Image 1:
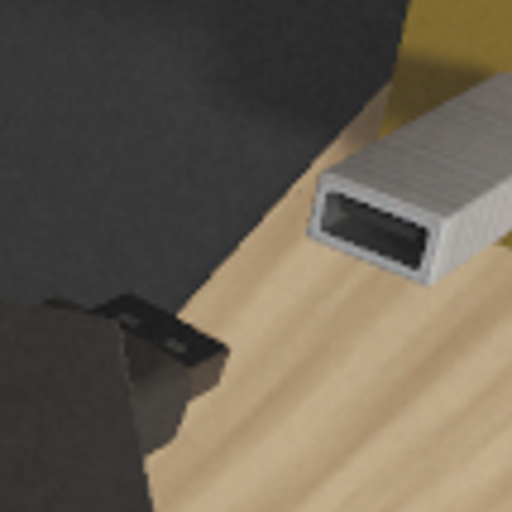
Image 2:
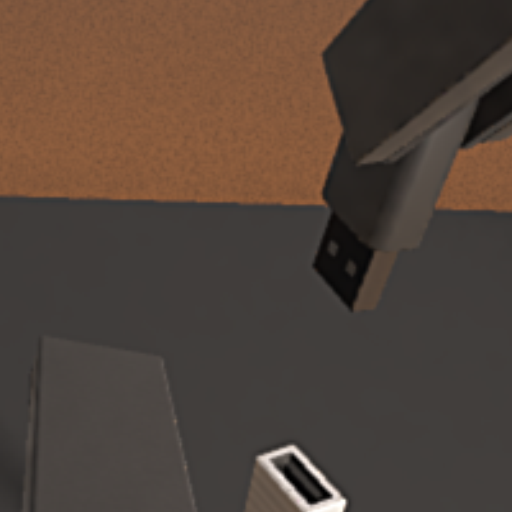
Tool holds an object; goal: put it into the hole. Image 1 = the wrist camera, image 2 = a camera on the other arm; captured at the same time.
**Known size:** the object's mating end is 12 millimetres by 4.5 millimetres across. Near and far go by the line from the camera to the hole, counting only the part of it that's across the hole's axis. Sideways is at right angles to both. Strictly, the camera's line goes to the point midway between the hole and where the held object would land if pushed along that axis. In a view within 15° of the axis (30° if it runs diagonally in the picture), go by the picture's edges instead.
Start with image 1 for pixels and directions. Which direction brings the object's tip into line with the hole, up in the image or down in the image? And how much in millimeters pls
down, 1.2 mm
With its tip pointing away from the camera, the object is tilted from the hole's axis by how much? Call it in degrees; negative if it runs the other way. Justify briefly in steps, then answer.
If it were straight, the object would be seen about 38° from end-on
It's seen about 32° from end-on
Its back end leans 38 - 32 = 6° toward the camera, so its tip points away from the camera
Answer: 6
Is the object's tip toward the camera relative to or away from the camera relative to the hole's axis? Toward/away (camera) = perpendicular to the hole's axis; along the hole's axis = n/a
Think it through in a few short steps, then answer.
Image 1: tip at x=173, y=338, hole at x=373, y=229
Image 2: tip at x=342, y=288, hole at x=300, y=478
Let g be the gap along the axis, d the offset away from image 1's camera, and s the offset downward in image 1
s ≈ -1.2 mm
In image 1 it looks 21.4 mm out along the axis: 0.53 g + 0.85 d = 21.4
In image 2 it looks 29.6 mm out along the axis: 0.74 g - 0.05 d - 0.67 s = 29.6
Solving: g = 39.0 mm, d = 0.9 mm
Answer: away
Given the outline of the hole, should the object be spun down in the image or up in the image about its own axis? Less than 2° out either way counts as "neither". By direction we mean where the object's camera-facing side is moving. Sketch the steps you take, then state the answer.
Across its tip, its midline runs from x=122, y=310 to x=225, y=367
Matched to the hole, that would run from x=121, y=315 to x=227, y=361
So it's rolled about 6° down in the image
Answer: up
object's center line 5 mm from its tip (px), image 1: x=148, y=351
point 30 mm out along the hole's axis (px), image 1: x=234, y=316
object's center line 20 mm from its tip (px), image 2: x=386, y=172
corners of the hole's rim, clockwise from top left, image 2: x=267, y=459, x=291, y=450, x=334, y=497, x=309, y=506
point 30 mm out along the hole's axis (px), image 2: x=336, y=340
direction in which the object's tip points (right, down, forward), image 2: [-0.16, 0.73, 0.66]
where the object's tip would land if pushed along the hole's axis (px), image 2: x=295, y=472
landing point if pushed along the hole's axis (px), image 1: x=361, y=223
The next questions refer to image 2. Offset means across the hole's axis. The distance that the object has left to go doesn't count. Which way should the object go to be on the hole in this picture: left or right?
right
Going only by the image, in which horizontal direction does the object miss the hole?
Leftward
